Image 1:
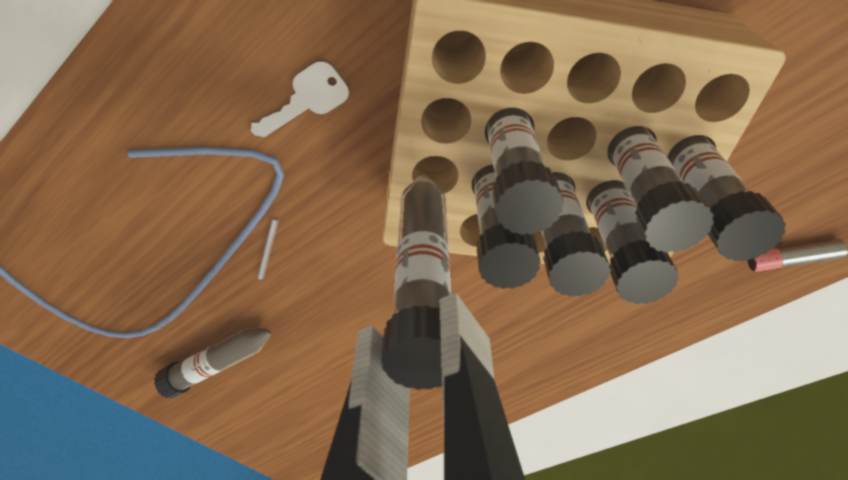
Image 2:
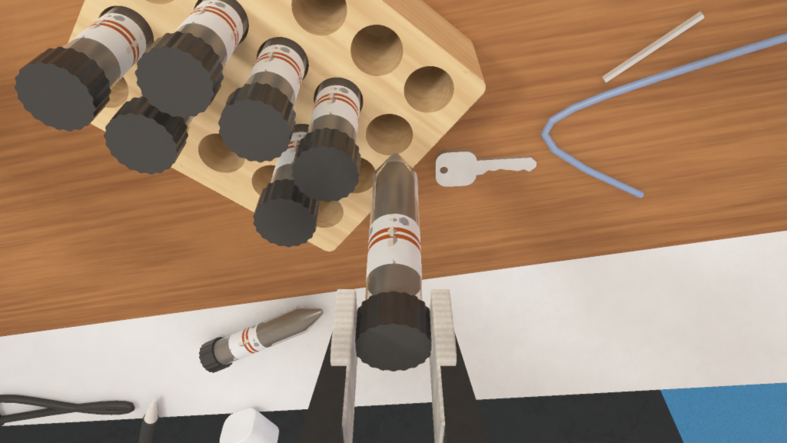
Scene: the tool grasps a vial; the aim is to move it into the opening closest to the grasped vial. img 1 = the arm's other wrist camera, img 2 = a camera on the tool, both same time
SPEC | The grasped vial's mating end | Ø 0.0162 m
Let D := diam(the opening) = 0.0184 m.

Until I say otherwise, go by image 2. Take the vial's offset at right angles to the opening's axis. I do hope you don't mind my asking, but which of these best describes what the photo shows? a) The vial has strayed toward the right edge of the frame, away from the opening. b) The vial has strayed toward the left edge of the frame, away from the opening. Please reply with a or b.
a
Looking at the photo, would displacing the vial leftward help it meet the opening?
Yes
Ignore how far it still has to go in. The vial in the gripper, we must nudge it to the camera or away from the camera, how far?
To the camera, 5.3 mm.
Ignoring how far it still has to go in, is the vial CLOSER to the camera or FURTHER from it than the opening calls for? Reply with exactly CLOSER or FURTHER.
FURTHER
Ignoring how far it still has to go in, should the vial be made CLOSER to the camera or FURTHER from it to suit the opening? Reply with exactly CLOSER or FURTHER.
CLOSER
